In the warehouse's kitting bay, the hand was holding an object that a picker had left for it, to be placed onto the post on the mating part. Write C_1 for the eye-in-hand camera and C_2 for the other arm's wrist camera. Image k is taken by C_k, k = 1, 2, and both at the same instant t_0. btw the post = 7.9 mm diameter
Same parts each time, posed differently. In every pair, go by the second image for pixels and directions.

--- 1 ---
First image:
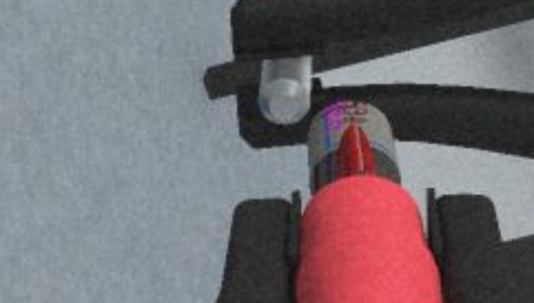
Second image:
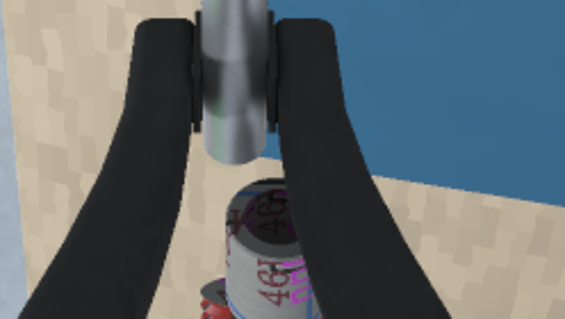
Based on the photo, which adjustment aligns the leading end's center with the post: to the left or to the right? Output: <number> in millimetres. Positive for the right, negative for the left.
-5.6
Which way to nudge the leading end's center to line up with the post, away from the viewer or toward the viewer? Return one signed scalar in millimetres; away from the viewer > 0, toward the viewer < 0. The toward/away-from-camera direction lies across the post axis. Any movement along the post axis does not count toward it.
9.5
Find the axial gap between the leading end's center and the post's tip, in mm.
0.4

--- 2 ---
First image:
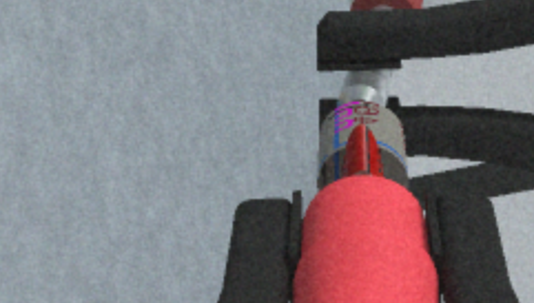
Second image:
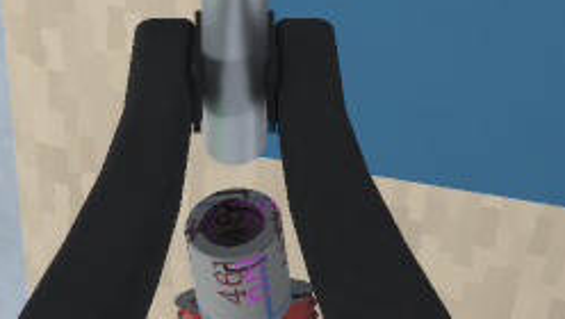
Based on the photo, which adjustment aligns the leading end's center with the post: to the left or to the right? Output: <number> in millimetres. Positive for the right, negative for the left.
0.3
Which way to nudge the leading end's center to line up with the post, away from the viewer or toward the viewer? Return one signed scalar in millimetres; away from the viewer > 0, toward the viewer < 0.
1.4
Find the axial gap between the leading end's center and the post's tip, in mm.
11.4

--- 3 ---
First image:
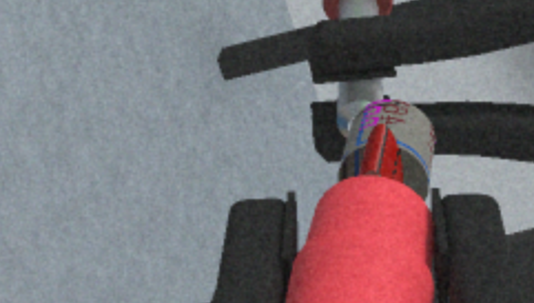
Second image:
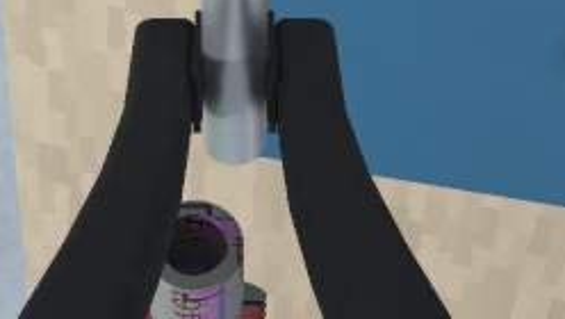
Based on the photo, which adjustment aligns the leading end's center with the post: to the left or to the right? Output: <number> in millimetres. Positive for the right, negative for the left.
5.3
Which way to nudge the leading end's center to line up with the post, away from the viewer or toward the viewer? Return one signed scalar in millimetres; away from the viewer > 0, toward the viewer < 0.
4.5
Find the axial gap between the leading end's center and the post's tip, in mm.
11.6

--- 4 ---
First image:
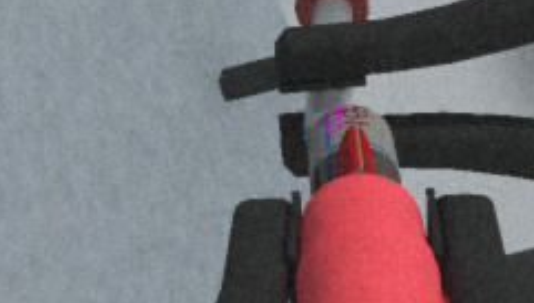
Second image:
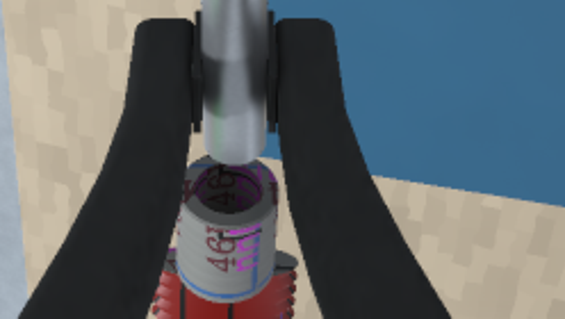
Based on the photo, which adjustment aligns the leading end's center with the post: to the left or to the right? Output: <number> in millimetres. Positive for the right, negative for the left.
0.8
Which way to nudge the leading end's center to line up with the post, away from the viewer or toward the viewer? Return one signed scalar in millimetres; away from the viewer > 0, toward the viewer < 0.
3.4
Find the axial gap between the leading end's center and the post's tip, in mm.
2.8

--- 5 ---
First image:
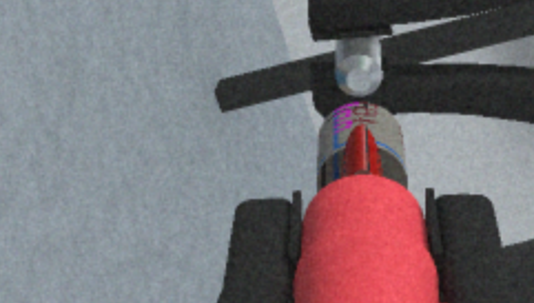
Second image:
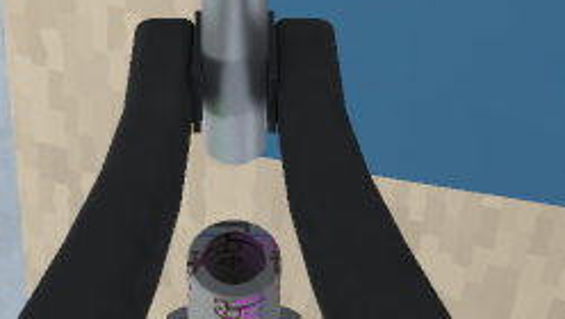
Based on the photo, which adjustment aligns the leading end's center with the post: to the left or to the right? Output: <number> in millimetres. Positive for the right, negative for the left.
0.1
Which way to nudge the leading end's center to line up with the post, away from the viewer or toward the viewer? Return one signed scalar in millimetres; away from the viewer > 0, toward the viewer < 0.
-0.1
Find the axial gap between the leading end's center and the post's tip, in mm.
20.1
